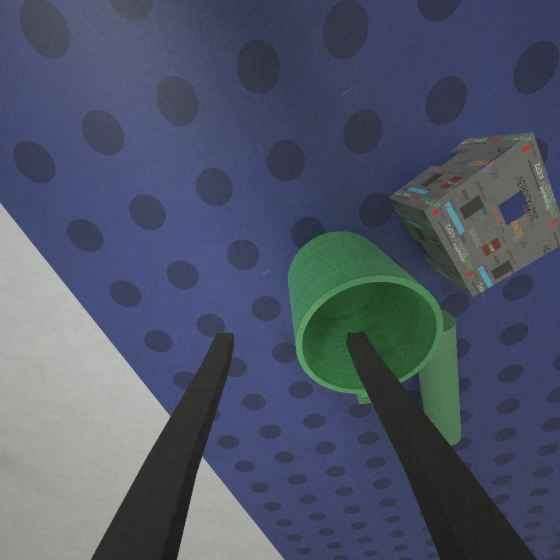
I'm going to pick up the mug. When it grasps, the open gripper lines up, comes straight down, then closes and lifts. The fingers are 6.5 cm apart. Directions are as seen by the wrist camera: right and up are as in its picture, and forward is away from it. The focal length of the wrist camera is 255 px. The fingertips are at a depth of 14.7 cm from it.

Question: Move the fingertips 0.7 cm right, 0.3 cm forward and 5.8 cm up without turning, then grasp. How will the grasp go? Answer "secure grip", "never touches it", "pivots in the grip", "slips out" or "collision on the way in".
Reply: never touches it
